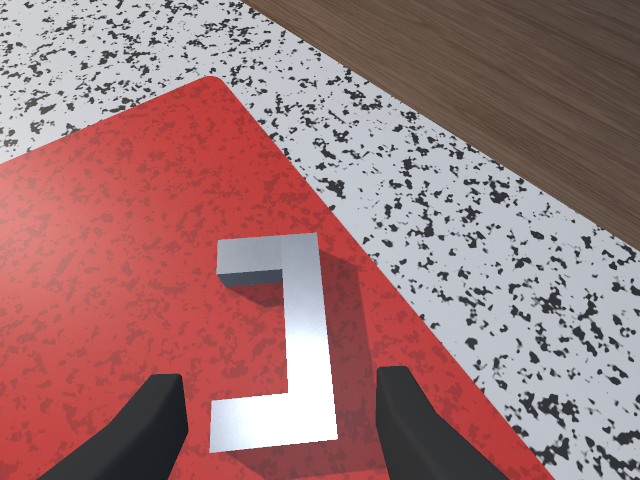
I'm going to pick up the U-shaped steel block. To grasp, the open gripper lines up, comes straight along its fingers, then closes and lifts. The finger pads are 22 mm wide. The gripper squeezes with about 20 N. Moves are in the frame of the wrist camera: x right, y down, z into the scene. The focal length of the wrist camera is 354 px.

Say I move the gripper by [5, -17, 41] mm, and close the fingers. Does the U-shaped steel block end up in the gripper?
No

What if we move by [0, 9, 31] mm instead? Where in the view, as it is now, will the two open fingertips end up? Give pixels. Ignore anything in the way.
[215, 390] and [363, 384]

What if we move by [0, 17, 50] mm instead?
[227, 389] and [358, 385]

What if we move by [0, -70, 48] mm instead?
[226, 197] and [359, 194]
